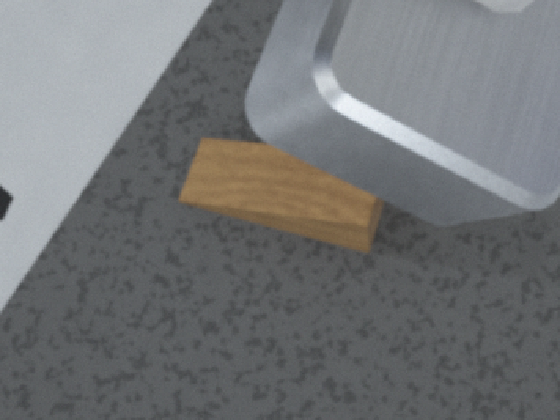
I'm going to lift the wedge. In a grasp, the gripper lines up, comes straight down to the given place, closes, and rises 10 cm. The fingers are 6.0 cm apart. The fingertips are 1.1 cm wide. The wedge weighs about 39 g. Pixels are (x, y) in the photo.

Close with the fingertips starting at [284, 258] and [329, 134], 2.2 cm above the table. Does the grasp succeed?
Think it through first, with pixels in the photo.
Way in: clear.
The fingers overlap it by 0.8 cm from their tips.
Width at the pads: 3.2 cm
Once gripped, the pads press on it head-on.
Weight: about 39 g
Center of mass: [308, 192], 0.2 cm horizontally from the middle of where it's gripped
The pads can hold that.
Answer: Yes
